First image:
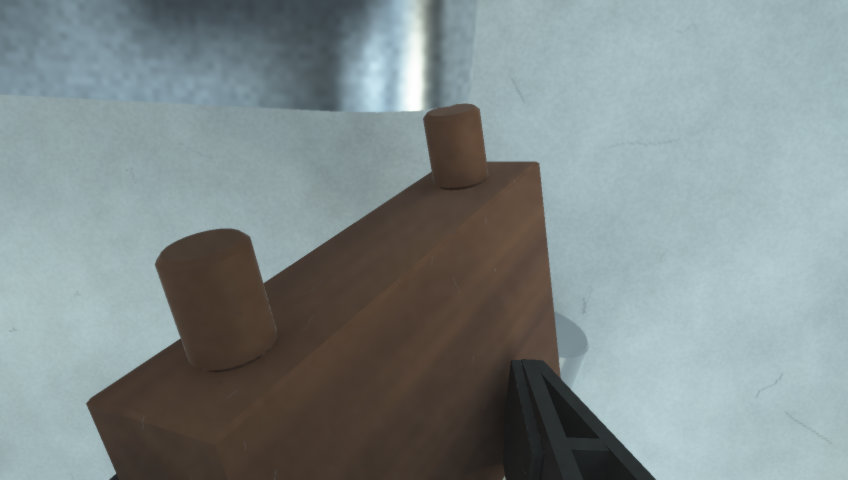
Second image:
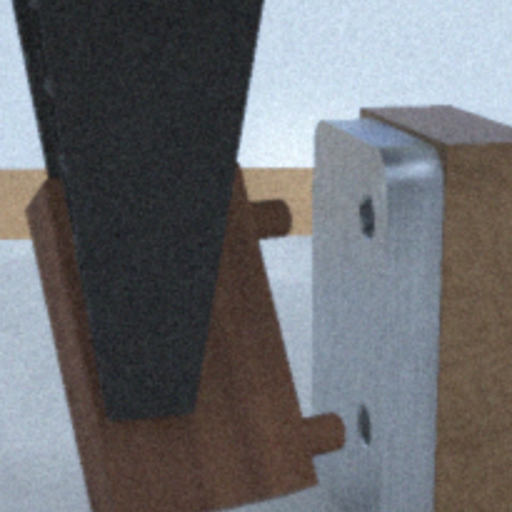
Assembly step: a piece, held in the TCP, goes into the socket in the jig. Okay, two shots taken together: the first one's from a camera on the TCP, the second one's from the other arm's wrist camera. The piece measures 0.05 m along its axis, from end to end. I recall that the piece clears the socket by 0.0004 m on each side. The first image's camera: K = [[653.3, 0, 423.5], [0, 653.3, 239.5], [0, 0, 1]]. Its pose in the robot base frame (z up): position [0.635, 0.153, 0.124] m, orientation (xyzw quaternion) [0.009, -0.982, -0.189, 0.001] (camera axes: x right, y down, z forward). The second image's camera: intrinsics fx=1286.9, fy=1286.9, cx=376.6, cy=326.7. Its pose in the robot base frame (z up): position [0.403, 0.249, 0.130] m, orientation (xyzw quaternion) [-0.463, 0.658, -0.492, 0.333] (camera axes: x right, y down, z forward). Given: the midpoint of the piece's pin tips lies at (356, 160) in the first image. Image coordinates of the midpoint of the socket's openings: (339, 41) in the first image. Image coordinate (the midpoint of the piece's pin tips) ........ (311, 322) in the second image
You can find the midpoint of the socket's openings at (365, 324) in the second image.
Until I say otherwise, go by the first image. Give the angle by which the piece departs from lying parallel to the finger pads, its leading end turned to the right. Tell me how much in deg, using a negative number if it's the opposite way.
-12
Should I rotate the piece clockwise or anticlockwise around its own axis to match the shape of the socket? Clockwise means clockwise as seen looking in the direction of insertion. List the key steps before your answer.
Across its leading end, its midline runs from (329, 160) to (384, 160)
Matched to the socket, that would run from (322, 166) to (390, 155)
So it's rolled about 30° anticlockwise
Final answer: clockwise
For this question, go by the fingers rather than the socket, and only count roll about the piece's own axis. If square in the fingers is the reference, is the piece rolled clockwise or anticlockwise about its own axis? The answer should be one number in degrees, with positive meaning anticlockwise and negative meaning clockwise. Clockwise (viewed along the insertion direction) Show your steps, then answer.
Across its leading end, its midline runs from (329, 160) to (384, 160)
Square in the fingers, that would run from (322, 166) to (390, 155)
So it's rolled about 30° anticlockwise
Final answer: +30
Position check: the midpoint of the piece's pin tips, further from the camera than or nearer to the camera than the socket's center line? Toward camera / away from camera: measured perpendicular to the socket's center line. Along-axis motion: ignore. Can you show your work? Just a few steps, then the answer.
The first image: leading end at (356, 160), socket at (339, 41)
The second image: leading end at (311, 322), socket at (365, 324)
Let g be the gap along the axis, d the offset away from the first image's camera, and s the offset to the right in the first image
s ≈ 1.9 mm
In the first image it looks 12.6 mm out along the axis: 1.0 g - 0.09 d = 12.6
In the second image it looks -1.2 mm across the axis (down is positive): 0.91 d + 0.41 s = -1.2
Solving: g = 12.4 mm, d = -2.2 mm
Final answer: nearer
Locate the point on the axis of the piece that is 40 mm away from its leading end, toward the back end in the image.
(415, 446)
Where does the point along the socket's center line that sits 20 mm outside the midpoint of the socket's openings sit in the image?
(338, 217)
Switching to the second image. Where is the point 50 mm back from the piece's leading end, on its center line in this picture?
(72, 361)
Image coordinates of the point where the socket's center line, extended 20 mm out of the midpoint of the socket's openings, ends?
(272, 332)
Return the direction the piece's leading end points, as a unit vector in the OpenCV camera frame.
[0.86, -0.14, 0.49]
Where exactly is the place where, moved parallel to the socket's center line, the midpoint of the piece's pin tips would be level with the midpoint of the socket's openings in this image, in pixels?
(368, 318)
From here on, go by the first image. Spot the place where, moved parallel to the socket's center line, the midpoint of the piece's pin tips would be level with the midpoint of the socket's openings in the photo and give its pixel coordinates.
(357, 44)
